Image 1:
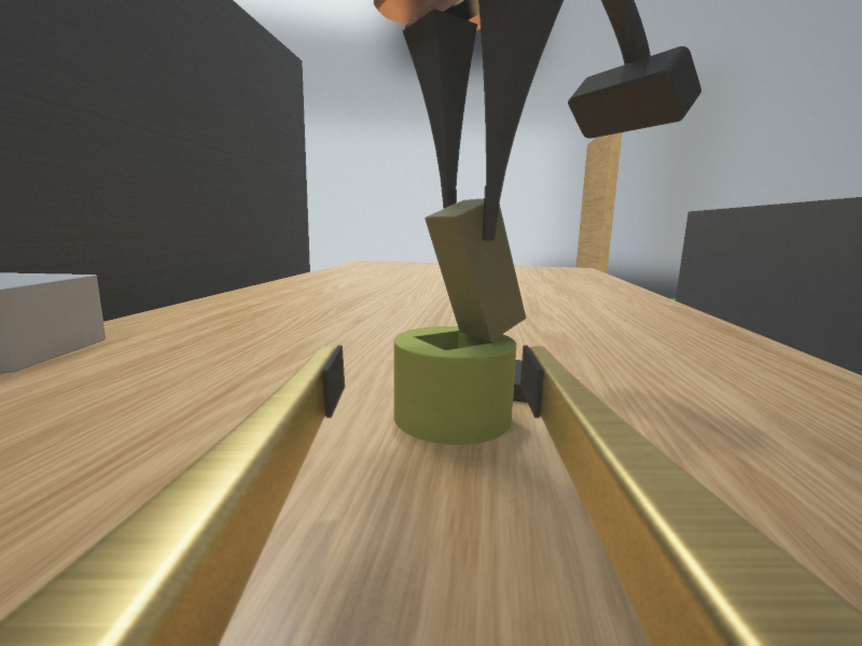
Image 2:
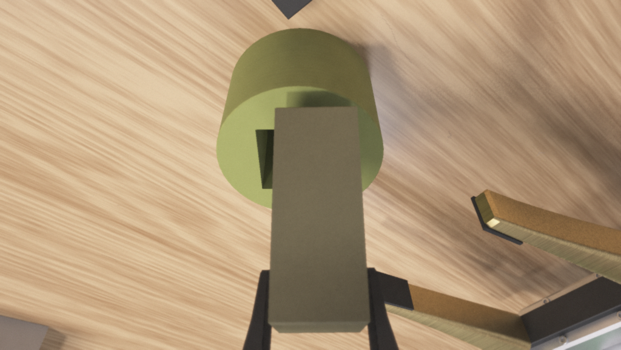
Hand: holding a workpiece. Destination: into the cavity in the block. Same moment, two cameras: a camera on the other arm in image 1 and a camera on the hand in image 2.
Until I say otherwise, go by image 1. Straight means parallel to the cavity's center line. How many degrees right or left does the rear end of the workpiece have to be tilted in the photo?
16.8° right.
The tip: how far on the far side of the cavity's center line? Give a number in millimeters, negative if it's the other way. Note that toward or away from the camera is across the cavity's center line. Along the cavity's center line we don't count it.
8.0
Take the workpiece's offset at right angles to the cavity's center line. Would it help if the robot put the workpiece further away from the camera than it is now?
No
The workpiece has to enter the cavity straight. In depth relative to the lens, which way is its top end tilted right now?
Toward the lens
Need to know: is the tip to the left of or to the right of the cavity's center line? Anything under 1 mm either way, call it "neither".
Right
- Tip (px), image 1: (492, 325)
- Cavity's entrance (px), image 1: (452, 339)
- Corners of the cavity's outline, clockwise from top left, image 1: (412, 336), (458, 330), (494, 342), (445, 350)
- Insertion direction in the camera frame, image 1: [-0.02, 0.98, 0.22]
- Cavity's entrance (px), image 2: (298, 160)
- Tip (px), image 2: (316, 127)
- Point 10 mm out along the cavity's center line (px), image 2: (298, 179)
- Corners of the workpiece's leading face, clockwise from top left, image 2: (276, 107), (355, 106), (350, 143), (283, 144)
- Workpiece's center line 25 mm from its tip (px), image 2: (317, 197)
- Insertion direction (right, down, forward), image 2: [-0.01, -0.69, 0.72]
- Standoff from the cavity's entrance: 6.4 mm
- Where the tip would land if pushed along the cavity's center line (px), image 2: (316, 115)
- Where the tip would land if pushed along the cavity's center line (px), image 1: (491, 337)
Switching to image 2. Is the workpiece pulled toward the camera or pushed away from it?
pulled
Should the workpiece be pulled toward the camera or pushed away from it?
pushed
